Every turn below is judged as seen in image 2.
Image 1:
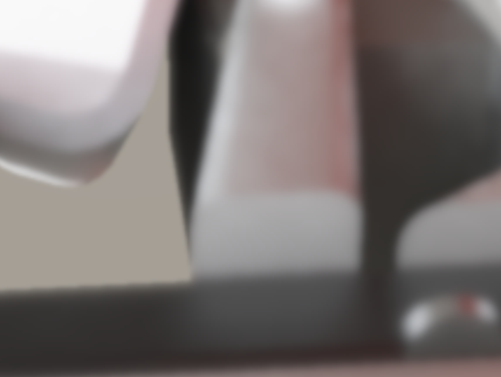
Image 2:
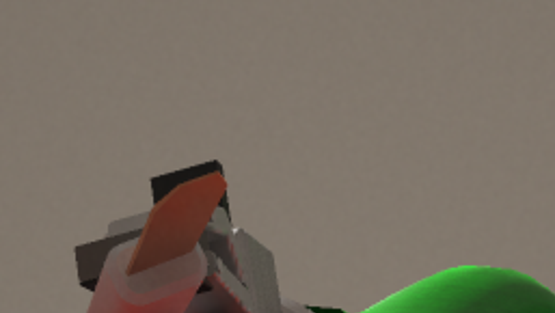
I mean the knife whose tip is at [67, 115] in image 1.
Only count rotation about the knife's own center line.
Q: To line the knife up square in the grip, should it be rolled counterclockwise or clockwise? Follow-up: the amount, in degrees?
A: 18.2 degrees clockwise

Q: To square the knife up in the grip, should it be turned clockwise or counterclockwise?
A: clockwise
